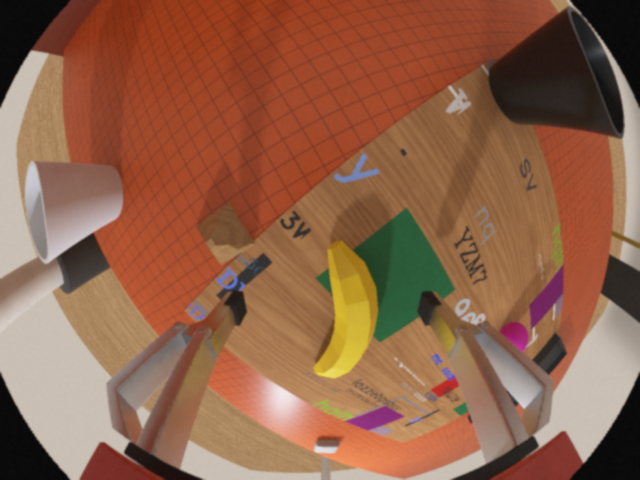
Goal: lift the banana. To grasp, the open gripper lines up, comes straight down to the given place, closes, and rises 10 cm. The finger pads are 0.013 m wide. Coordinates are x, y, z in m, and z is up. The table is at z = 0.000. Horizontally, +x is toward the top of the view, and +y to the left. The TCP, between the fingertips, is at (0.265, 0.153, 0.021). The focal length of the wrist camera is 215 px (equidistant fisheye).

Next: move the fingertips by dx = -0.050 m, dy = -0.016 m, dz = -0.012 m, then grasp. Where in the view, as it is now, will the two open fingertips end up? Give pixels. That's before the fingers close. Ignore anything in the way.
(281, 346) and (417, 342)

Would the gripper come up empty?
No

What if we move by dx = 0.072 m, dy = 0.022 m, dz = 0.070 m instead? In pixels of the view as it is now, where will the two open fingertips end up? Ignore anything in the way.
(85, 208) and (502, 197)

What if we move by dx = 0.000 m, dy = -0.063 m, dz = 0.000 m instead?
(348, 305) and (490, 293)

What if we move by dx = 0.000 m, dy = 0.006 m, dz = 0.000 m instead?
(237, 301) and (410, 302)
